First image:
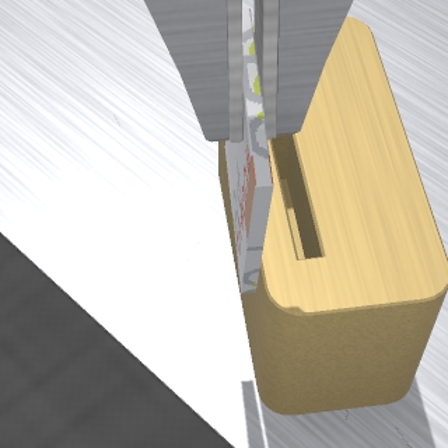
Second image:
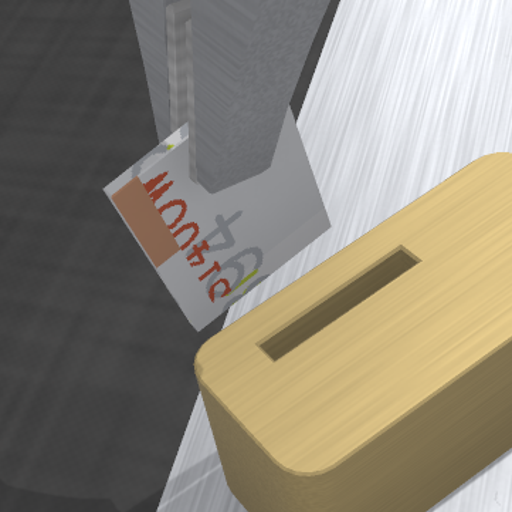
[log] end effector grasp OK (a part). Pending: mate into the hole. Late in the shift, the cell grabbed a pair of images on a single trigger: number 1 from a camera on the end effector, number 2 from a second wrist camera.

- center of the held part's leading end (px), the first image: (239, 218)
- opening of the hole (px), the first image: (294, 189)
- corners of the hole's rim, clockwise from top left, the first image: (269, 129), (291, 127), (322, 254), (298, 257)
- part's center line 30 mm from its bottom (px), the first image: (251, 103)
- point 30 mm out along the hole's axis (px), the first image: (311, 36)
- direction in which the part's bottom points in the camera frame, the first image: [0.04, 0.36, 0.93]
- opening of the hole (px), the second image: (339, 301)
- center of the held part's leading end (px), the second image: (260, 276)
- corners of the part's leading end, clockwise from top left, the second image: (190, 323), (322, 219), (331, 227), (198, 332)
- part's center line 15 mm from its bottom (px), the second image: (230, 214)
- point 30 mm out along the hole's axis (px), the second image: (328, 137)
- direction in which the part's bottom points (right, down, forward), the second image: [0.38, 0.46, 0.80]
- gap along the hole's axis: 2 mm
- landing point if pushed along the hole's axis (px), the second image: (262, 286)
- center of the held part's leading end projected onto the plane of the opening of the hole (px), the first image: (239, 228)
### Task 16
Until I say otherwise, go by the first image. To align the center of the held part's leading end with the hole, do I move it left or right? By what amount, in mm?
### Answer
right, 8 mm
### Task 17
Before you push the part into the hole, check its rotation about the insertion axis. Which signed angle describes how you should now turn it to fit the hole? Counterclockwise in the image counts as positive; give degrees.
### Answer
+2°
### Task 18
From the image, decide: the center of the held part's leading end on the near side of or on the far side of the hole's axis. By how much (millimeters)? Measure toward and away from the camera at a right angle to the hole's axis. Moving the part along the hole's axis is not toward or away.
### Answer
near side, 8 mm
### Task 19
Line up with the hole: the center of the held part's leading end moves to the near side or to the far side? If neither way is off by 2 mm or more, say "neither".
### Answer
far side
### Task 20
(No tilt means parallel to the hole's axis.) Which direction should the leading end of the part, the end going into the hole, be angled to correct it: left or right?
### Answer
right
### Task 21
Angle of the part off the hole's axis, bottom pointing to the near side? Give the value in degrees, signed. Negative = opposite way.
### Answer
-11
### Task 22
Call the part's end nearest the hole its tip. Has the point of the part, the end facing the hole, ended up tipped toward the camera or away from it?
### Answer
Away from it
